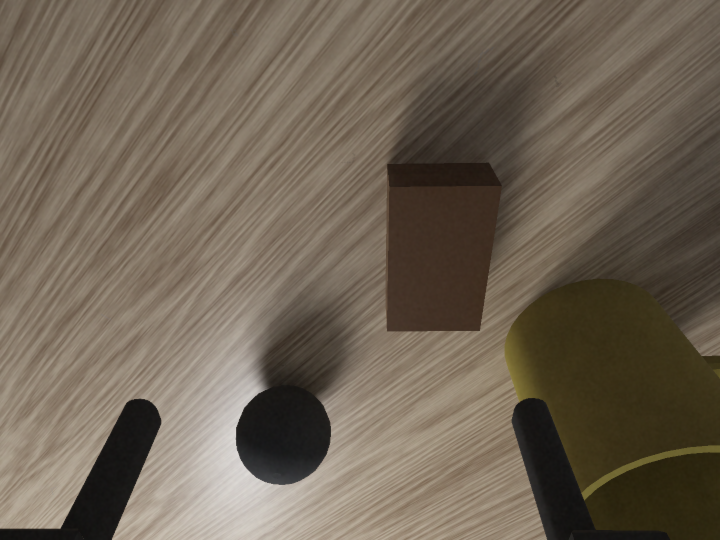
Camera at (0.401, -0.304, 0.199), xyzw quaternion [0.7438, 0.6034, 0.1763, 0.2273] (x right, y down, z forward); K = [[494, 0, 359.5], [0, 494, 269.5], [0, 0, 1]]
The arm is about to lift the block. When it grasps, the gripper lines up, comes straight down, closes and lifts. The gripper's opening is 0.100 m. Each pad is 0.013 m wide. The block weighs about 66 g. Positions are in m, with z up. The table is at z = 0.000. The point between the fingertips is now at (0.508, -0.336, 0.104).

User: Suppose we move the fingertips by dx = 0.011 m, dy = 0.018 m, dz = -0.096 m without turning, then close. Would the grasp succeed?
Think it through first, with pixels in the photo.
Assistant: Open fingertips: (280, 256) and (500, 254)
Their height above the table: 0.007 m
Way in: clear.
The fingers overlap it by 0.017 m from their tips.
Width at the pads: 0.042 m
Once gripped, the pads press on it head-on.
Weight: about 66 g
Center of mass: (435, 251), 0.005 m horizontally from the middle of where it's gripped
The pads can hold that.
Answer: Yes

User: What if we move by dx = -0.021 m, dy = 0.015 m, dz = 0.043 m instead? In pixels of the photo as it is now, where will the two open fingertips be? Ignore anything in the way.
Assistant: (105, 505) and (644, 506)

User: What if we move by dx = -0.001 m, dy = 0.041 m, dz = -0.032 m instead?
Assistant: (308, 316) and (616, 314)

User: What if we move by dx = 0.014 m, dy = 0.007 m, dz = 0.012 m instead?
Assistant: (191, 474) and (550, 474)

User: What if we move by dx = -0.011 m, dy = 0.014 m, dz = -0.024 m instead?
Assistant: (215, 320) and (537, 319)
